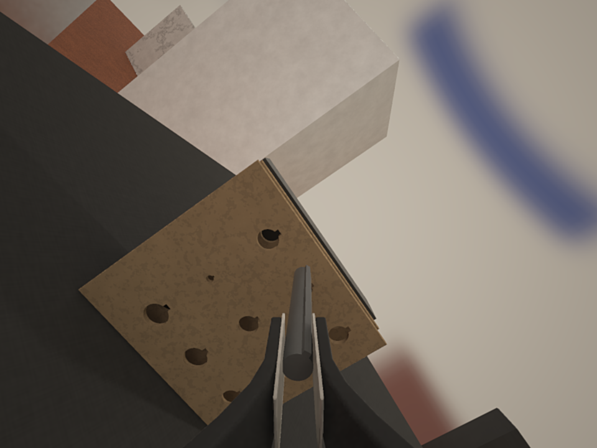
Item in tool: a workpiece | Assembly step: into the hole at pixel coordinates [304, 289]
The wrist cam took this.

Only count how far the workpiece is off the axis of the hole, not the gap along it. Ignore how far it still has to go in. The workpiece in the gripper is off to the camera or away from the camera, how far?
To the camera, 15.9 mm.
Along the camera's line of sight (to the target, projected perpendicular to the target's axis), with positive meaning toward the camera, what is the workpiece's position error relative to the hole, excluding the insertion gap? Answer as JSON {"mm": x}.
{"mm": 15.9}
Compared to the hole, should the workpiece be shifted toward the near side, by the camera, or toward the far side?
Toward the far side, 15.9 mm.
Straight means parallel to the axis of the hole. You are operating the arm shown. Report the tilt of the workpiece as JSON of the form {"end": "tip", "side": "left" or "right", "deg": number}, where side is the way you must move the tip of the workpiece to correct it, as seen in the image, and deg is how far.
{"end": "tip", "side": "left", "deg": 2}
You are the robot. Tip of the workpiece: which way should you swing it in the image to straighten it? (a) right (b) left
b
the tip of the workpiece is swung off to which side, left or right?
right
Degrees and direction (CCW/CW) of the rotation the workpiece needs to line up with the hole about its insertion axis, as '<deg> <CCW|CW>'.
26 CW
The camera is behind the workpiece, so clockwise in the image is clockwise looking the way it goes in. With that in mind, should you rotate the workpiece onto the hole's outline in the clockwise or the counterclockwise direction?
Rotate it in the clockwise direction.
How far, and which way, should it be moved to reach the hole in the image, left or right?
0.8 mm right
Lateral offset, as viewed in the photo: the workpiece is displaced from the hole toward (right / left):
Left
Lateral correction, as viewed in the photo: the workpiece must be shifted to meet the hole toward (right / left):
Right
